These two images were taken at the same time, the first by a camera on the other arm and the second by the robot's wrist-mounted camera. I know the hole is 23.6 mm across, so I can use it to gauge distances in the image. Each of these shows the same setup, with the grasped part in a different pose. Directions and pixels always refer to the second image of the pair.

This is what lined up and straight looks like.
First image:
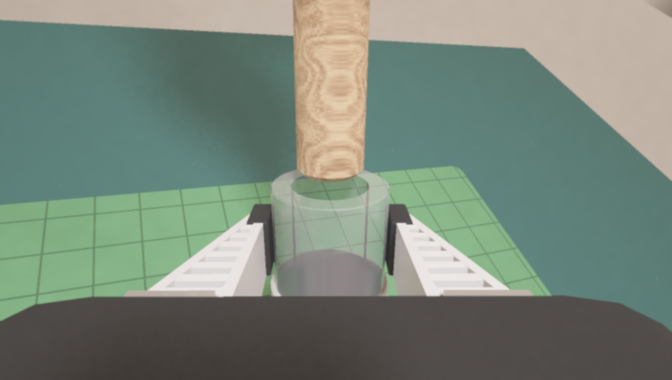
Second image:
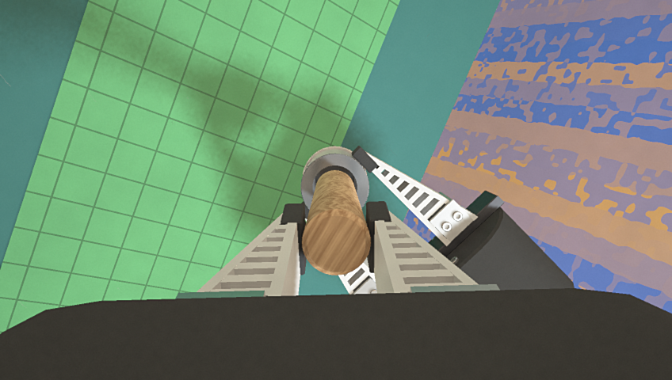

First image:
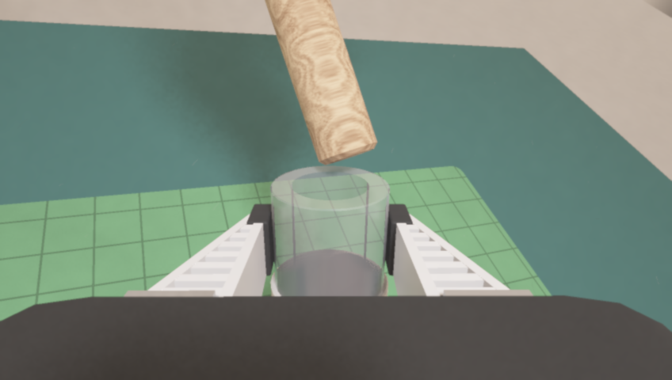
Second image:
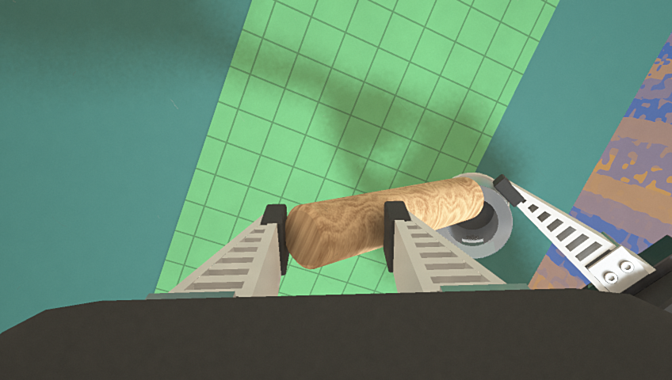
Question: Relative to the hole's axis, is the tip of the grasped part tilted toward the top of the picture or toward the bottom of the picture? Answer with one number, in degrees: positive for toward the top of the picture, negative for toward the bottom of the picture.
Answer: 0

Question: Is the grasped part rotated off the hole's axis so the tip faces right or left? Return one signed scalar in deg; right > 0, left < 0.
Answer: +28
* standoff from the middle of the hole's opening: 5.3 mm

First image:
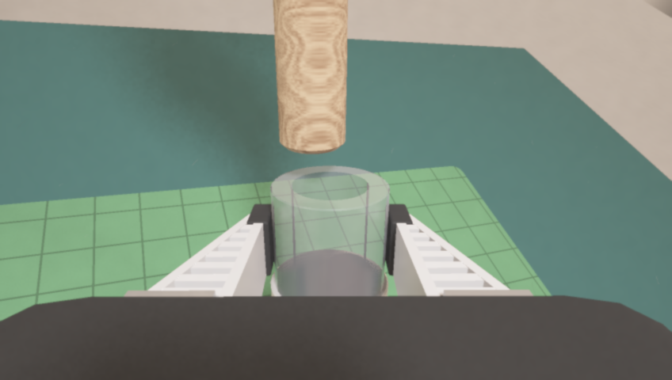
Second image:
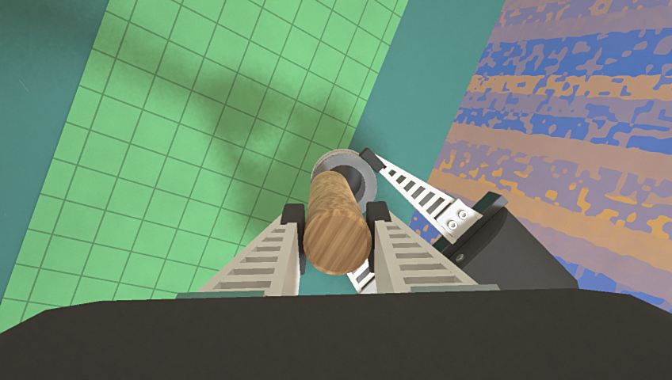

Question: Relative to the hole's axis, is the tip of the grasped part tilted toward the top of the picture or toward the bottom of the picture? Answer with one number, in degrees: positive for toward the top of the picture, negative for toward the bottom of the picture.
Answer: +2

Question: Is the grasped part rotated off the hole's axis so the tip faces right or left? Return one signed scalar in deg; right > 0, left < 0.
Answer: -2
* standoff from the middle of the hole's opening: 11.0 mm

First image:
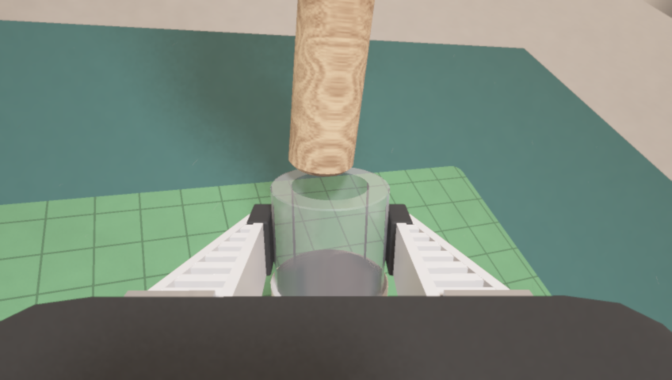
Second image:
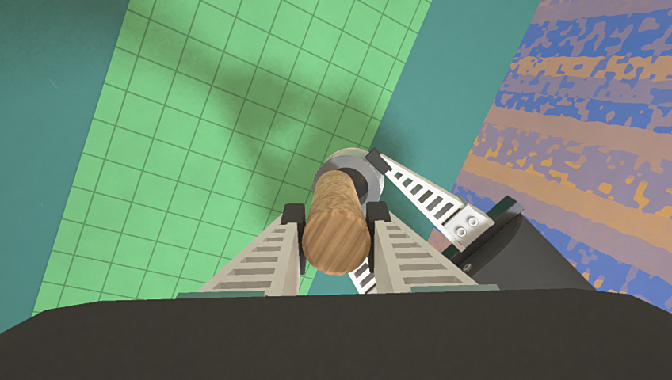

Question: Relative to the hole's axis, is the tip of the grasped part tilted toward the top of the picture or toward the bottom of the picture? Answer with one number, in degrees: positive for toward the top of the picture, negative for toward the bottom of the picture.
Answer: 0

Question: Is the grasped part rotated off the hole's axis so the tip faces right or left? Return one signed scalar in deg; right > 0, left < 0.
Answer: -7
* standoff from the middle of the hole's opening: 4.8 mm

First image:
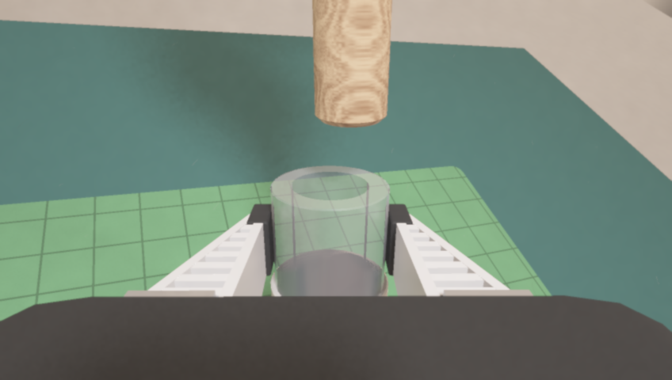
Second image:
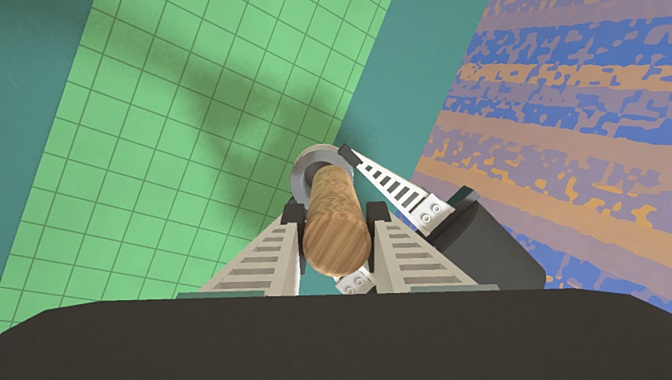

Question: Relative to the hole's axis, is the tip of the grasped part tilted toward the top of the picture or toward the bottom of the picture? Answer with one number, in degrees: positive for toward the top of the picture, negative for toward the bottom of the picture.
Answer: +2

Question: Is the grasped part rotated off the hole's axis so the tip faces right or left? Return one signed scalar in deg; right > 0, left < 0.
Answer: -1
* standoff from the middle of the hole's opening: 20.9 mm

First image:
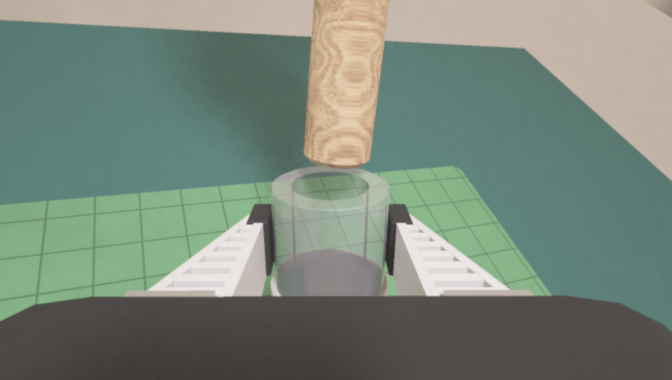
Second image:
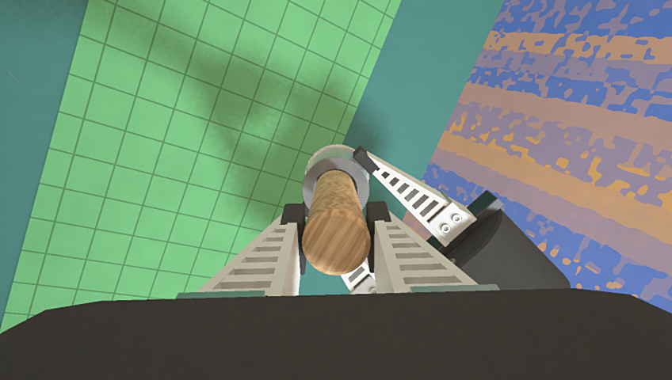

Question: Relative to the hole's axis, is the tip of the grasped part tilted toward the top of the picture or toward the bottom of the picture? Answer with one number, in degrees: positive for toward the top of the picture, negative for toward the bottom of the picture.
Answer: -5

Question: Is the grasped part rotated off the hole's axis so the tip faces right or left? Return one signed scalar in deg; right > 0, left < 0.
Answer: -2
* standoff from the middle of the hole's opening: 7.3 mm
